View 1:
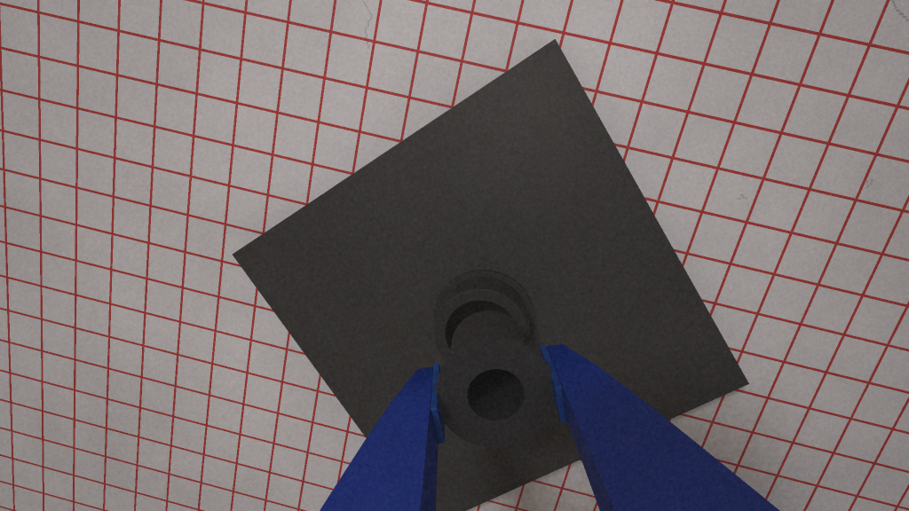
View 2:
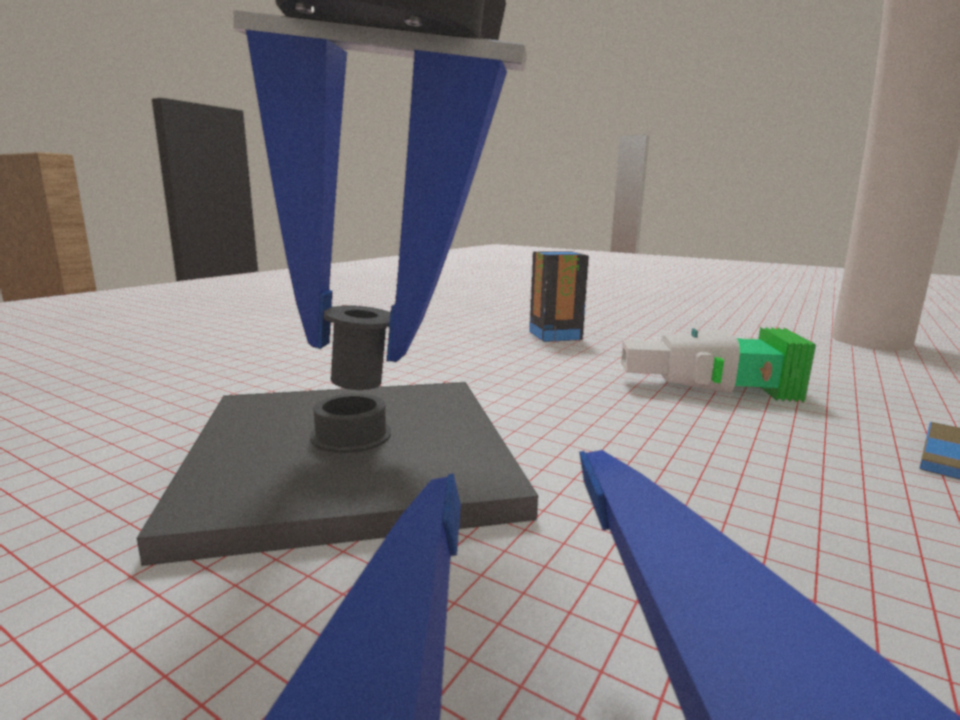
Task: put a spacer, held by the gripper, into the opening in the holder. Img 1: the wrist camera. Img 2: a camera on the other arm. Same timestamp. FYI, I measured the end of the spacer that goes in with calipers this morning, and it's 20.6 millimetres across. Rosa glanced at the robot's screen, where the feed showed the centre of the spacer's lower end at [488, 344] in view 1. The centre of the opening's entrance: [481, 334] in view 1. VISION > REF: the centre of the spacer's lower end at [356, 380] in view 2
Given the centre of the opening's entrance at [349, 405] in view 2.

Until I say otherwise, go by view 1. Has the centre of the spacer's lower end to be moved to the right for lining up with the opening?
No
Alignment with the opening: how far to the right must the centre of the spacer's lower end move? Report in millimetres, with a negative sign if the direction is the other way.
-2.4
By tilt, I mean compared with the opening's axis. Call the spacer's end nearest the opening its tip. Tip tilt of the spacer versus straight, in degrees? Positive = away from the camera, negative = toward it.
+2°
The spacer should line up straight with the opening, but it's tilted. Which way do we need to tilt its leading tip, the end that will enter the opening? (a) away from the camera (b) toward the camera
b
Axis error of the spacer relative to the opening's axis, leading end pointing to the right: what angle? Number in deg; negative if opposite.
-7
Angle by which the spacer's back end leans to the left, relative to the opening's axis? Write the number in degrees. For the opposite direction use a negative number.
-7
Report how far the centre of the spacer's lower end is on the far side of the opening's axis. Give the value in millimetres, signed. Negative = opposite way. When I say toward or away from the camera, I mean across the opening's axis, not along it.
-1.9
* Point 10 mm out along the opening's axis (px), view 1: [478, 349]
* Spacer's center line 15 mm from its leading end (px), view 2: [358, 345]
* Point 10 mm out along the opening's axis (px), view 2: [348, 382]
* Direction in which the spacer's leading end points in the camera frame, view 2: [-0.14, 0.94, 0.30]
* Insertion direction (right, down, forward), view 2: [-0.02, 0.96, 0.28]
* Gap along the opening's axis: 10.4 mm
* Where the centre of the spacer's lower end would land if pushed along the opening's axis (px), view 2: [357, 404]
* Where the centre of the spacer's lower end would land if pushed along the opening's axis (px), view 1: [490, 329]
